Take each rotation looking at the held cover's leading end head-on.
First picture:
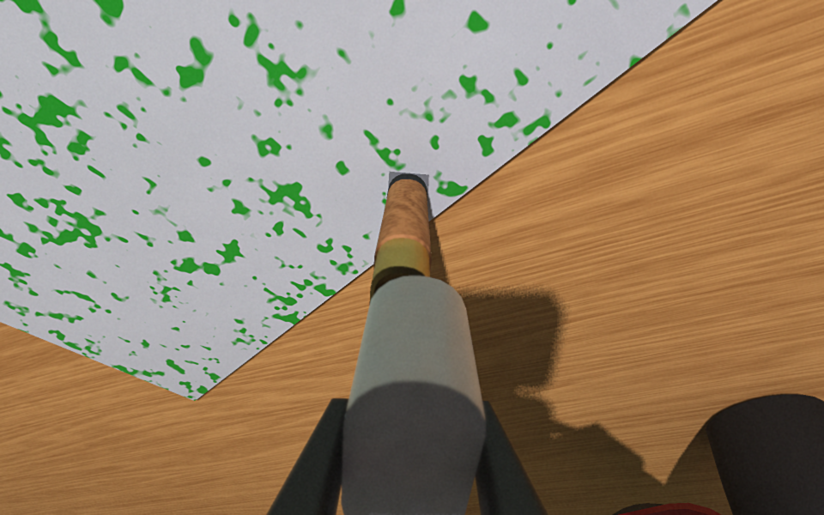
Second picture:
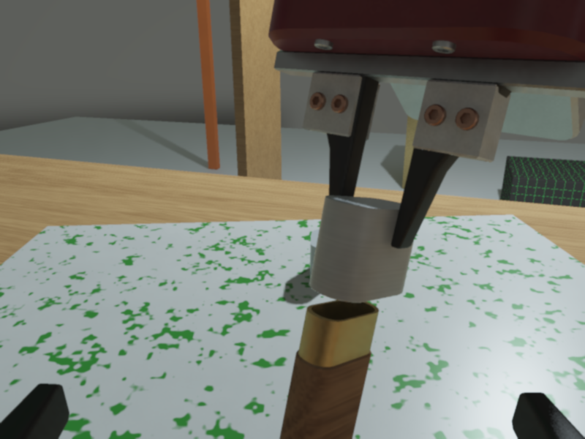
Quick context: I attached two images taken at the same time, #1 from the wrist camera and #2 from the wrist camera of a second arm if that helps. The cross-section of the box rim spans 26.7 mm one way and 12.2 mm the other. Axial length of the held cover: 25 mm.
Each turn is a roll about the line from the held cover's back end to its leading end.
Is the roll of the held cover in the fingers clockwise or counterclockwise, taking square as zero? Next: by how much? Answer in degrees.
counterclockwise, 5°
